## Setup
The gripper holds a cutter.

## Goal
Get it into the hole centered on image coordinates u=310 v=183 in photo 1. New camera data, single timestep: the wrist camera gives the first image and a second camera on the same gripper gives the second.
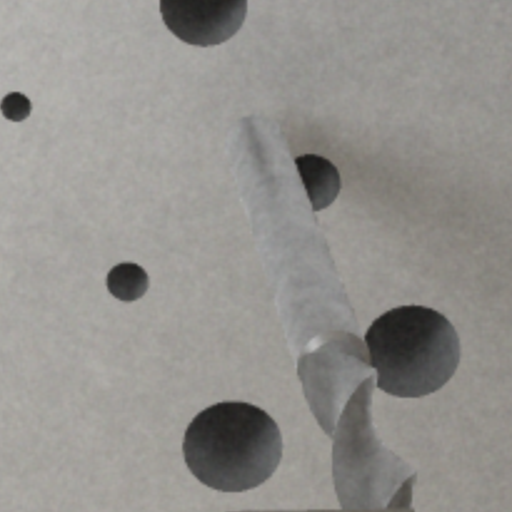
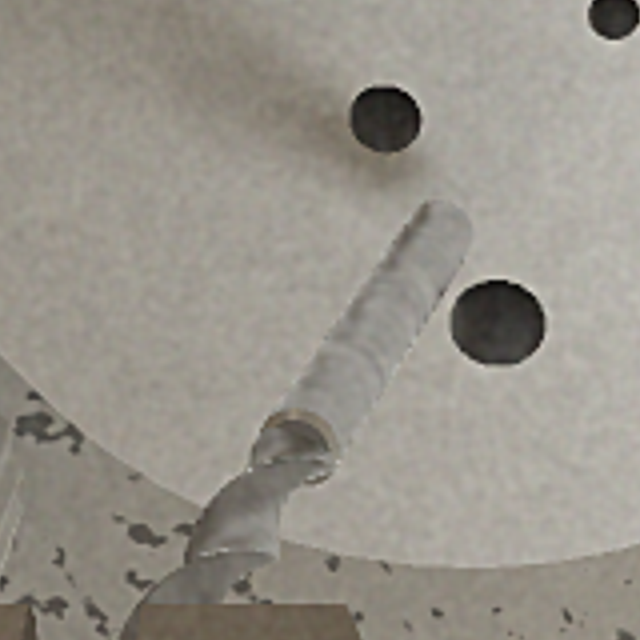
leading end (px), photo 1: [253, 140]
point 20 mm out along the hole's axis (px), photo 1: [316, 298]
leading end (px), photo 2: [441, 231]
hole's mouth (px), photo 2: [385, 119]
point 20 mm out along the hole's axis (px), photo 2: [342, 306]
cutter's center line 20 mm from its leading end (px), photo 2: [342, 382]
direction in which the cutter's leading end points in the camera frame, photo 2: [0.21, -0.46, 0.86]
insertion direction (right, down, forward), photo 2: [0.07, -0.57, 0.82]
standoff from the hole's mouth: 4.1 mm
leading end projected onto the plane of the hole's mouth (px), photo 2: [448, 195]
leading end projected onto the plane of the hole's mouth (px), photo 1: [254, 121]
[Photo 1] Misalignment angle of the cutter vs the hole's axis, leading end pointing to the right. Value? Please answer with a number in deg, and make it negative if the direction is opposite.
-8
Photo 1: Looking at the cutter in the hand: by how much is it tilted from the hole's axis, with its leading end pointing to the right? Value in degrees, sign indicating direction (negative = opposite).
-8
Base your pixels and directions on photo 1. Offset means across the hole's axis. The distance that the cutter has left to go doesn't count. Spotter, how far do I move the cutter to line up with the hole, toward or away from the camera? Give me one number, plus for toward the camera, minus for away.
-3.8 mm
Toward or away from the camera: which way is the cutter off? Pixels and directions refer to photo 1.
Toward the camera
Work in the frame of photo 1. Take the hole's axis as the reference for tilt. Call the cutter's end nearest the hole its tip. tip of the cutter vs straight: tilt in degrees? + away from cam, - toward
-7°
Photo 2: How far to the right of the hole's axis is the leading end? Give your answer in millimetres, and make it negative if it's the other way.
3.8
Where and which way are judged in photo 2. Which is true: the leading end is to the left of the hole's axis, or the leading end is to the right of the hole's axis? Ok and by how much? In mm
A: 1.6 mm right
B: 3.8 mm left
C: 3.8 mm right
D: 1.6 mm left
C
